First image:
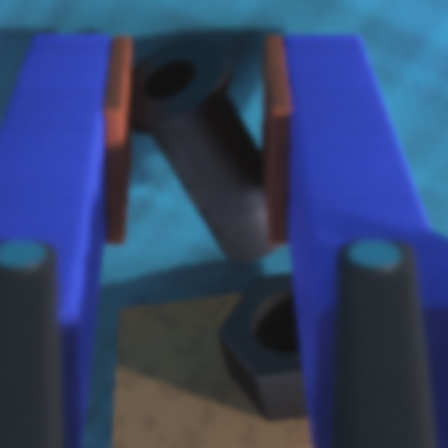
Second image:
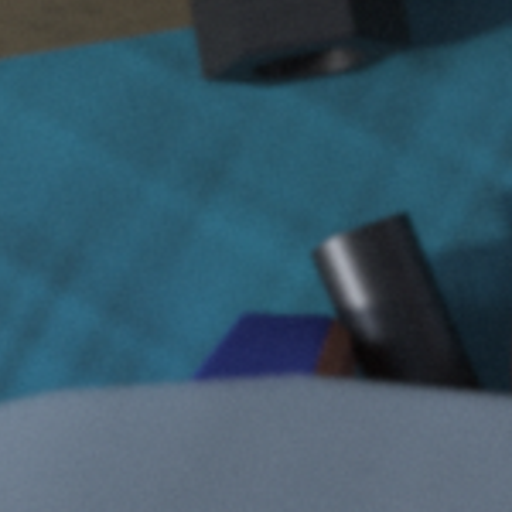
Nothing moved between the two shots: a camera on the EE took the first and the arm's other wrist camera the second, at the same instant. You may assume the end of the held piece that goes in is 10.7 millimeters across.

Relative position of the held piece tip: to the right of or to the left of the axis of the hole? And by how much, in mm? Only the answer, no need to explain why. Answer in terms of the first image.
Left, 2 mm
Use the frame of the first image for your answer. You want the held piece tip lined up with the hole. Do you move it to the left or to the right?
Right
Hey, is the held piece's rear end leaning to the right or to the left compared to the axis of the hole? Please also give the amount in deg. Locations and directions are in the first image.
Left, 13°
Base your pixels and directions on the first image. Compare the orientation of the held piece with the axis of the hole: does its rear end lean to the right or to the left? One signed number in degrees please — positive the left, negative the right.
+13
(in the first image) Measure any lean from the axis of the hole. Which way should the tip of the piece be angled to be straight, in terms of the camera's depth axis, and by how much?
Away from the camera, 3°
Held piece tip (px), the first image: (257, 229)
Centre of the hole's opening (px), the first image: (294, 320)
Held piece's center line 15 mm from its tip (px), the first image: (210, 148)
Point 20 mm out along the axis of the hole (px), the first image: (270, 215)
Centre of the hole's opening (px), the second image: (308, 64)
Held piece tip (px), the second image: (359, 233)
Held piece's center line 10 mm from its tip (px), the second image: (397, 324)
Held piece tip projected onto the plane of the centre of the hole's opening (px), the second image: (329, 61)
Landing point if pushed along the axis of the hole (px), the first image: (278, 320)
